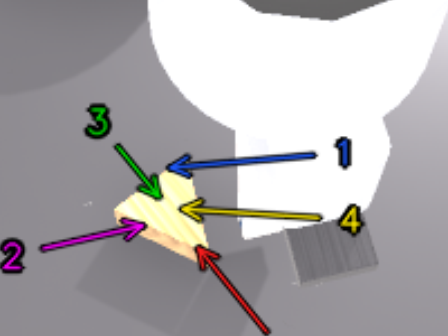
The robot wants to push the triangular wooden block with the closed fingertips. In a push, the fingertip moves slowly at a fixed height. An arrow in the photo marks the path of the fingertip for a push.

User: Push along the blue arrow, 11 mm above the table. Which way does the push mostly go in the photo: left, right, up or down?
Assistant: left

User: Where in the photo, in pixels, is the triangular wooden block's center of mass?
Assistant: (170, 213)

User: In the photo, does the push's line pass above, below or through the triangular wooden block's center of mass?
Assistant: Above it

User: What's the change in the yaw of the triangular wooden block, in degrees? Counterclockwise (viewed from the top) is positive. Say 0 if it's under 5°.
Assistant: 38
